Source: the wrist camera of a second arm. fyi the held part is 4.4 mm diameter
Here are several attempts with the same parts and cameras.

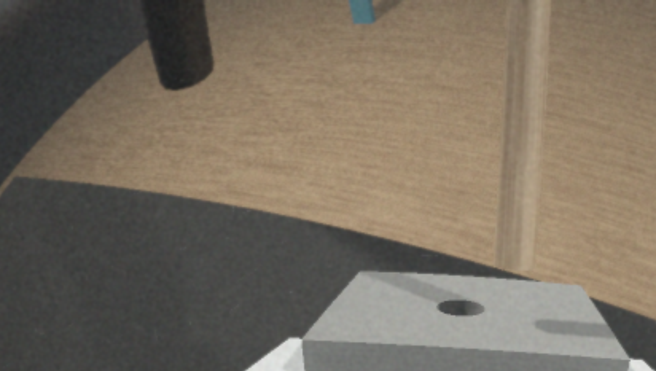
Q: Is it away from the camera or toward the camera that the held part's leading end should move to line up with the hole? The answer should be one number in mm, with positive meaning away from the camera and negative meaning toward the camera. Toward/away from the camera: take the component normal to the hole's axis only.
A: 3.4
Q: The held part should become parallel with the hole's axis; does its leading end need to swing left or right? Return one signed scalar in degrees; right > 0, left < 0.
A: -2
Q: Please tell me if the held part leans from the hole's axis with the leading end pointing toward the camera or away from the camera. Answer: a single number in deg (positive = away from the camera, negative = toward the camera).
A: -3

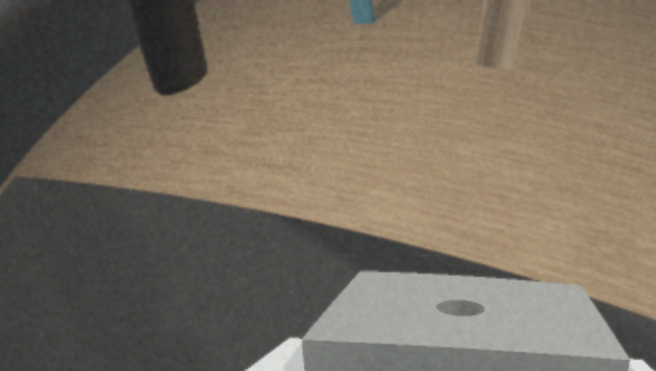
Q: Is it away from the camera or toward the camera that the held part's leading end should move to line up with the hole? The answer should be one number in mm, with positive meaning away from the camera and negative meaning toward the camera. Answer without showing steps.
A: 2.4
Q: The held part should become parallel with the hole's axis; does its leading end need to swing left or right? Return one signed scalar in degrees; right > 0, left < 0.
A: 4
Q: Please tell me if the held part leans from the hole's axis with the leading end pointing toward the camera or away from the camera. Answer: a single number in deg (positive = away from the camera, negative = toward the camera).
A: 15

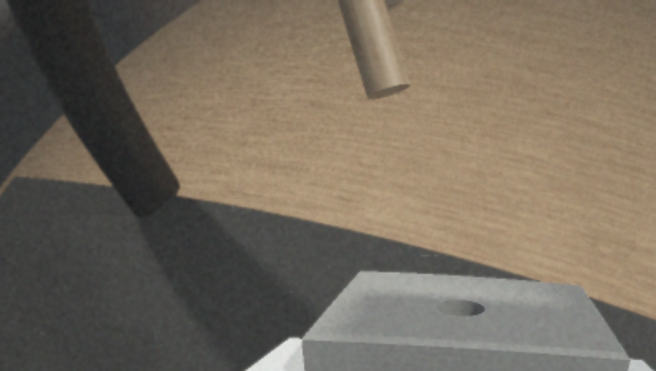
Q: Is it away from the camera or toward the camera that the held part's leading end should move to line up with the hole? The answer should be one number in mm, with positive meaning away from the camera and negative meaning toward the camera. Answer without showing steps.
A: 2.8
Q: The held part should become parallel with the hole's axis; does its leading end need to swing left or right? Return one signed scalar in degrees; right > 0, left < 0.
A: -20
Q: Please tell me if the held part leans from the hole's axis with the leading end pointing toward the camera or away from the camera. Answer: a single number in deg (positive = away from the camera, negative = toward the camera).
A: -4

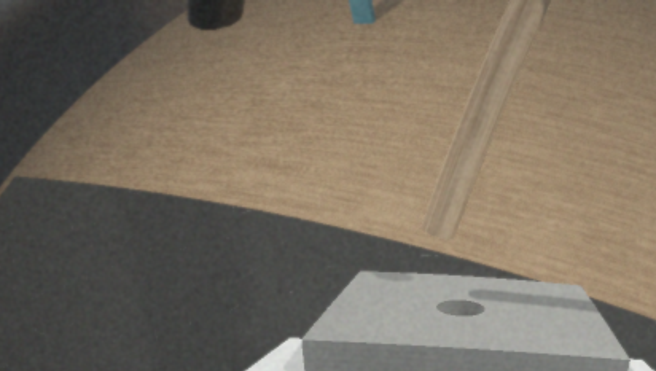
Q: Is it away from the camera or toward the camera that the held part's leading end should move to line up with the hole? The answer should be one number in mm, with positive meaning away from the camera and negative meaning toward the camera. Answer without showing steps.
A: -6.1
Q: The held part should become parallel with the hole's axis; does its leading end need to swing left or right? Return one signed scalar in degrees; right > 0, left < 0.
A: 16
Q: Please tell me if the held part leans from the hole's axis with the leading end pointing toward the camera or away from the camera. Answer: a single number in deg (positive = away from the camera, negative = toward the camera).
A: 3

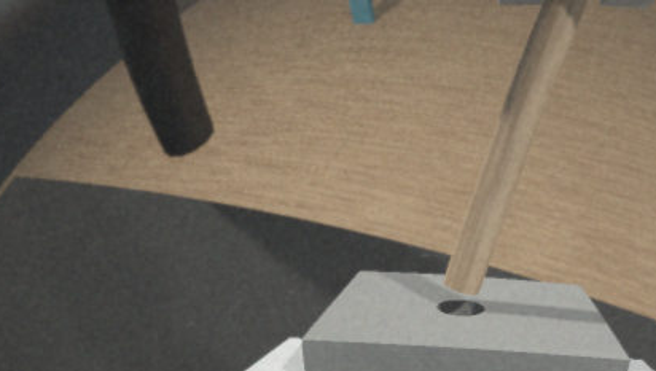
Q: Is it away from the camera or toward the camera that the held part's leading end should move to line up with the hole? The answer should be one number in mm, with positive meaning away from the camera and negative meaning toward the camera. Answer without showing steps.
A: -1.3
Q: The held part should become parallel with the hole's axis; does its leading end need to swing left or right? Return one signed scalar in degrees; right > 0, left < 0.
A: 14

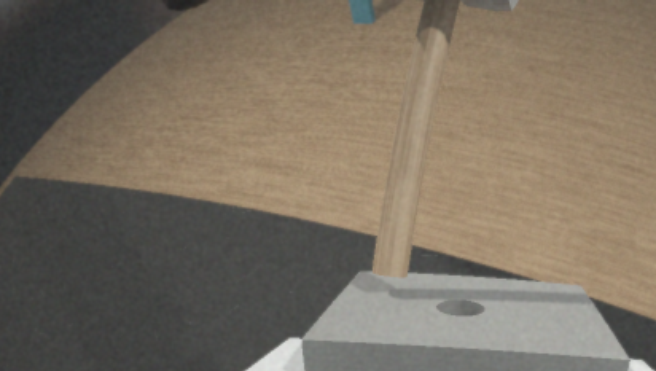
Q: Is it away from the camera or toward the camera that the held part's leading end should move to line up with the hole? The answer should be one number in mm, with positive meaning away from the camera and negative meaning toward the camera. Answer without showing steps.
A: -5.0
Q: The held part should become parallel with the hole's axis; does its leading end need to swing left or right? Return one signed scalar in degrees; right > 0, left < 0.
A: 7
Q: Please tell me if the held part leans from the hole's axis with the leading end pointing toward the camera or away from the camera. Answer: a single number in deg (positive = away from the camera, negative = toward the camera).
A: -9

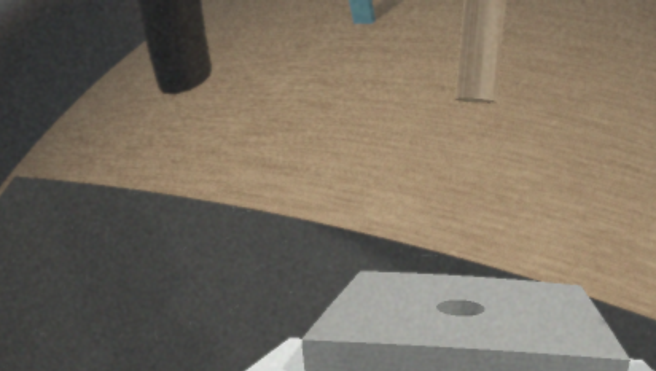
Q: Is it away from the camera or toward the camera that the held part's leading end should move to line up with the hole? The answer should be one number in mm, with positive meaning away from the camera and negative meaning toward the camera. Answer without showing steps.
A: 0.0
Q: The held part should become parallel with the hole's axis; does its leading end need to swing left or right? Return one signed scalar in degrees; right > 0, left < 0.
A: 0
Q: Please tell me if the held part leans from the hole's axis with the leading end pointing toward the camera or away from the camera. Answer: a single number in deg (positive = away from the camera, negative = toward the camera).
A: 0

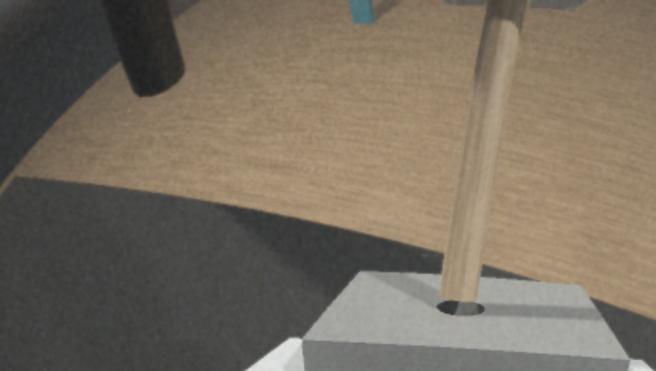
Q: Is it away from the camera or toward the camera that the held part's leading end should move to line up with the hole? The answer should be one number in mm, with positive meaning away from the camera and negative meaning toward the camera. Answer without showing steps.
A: 0.2
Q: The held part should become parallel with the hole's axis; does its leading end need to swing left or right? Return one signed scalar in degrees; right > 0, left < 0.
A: 5
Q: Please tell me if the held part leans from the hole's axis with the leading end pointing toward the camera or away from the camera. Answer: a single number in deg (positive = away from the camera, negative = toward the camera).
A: -9
